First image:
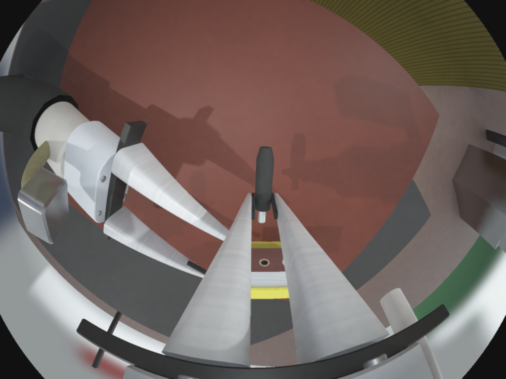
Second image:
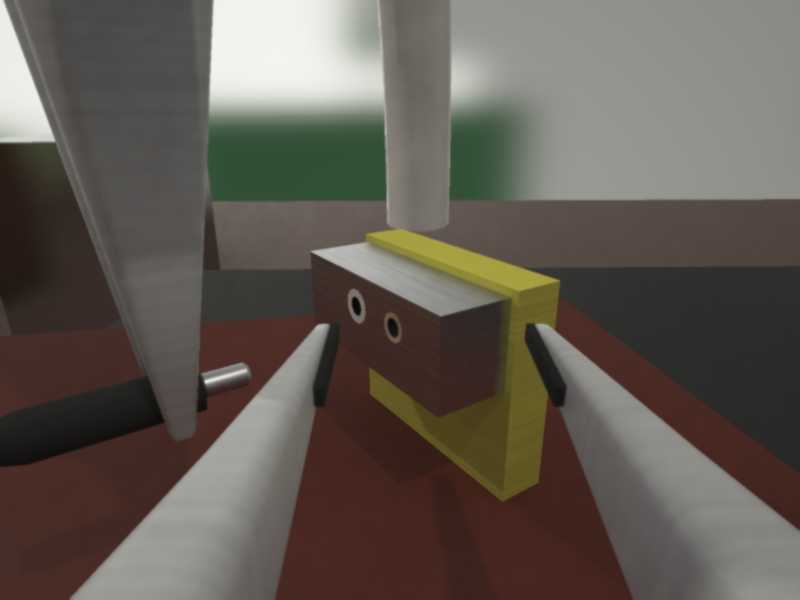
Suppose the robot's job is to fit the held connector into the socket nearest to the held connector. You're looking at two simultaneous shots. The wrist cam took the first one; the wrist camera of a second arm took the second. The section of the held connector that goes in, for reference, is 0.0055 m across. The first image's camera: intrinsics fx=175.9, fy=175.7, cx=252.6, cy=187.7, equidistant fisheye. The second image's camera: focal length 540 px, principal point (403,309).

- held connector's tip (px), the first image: (261,221)
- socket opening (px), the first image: (264,262)
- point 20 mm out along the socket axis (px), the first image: (265,245)
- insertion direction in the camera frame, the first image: [-0.01, 0.92, 0.40]
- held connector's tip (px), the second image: (248,373)
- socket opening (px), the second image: (392,327)
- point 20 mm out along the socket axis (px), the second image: (328,344)
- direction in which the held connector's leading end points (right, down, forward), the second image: [0.84, -0.22, 0.49]
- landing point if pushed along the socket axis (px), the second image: (400,332)
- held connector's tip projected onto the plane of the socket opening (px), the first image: (259,262)
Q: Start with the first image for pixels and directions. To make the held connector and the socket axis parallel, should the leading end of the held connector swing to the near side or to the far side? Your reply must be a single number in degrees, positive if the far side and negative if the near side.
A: 1.7
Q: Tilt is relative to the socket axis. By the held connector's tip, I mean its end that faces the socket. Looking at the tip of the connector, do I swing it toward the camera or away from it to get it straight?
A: Away
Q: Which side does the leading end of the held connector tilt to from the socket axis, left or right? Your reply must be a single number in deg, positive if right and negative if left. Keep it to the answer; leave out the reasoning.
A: -1.3
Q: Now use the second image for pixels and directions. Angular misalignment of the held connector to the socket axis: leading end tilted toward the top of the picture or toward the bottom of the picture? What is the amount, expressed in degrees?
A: up, 0.8°
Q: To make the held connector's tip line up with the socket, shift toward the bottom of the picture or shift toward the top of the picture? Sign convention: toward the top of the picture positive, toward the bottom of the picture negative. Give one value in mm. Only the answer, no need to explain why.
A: 2
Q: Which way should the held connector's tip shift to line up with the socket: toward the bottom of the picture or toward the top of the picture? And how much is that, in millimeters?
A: up, 2 mm
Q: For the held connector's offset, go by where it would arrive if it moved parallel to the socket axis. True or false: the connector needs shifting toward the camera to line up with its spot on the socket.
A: False
